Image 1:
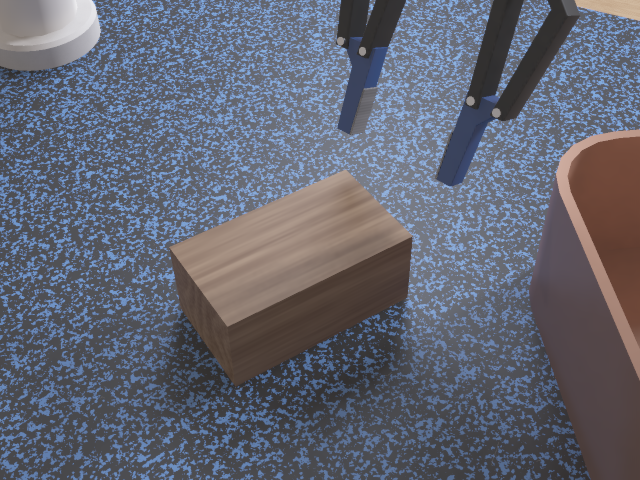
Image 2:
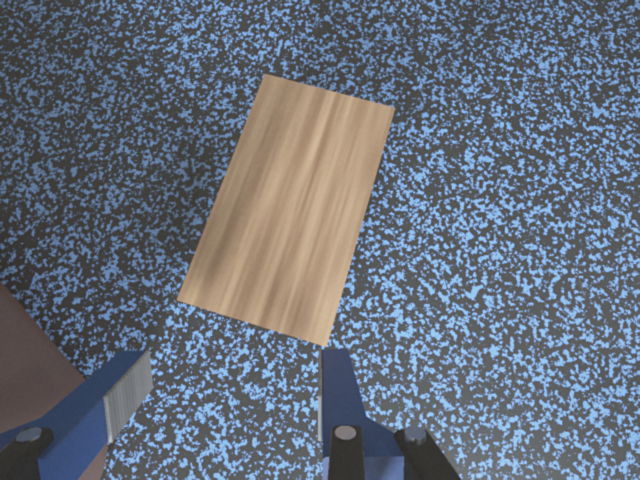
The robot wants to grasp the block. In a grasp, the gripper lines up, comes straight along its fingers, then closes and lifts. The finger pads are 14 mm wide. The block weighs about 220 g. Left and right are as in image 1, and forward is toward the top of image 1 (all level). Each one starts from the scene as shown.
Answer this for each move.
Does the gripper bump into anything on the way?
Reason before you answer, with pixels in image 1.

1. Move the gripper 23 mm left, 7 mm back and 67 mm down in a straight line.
Path of the gripper's tip: [398, 154] to [354, 249]
Height above the table: 74 mm to 7 mm
After 28 mm, a finger hits the block at [334, 174].
Answer: Yes

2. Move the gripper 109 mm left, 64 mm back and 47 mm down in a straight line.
Path of the gripper's tip: [398, 154] to [196, 303]
Height above the table: 74 mm to 27 mm
After 60 mm, a finger hits the block at [371, 249].
Answer: Yes

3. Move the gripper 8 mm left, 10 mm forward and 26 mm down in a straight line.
Path of the gripper's tip: [398, 154] to [380, 177]
Height above the table: 74 mm to 48 mm
Nothing is in the way.
Answer: No

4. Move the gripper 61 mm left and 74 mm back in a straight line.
Path of the gripper's tip: [398, 154] to [282, 254]
Height above the table: 74 mm to 74 mm
Nothing is in the way.
Answer: No

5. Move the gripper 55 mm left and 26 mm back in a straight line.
Path of the gripper's tip: [398, 154] to [296, 188]
Height above the table: 74 mm to 74 mm
Nothing is in the way.
Answer: No
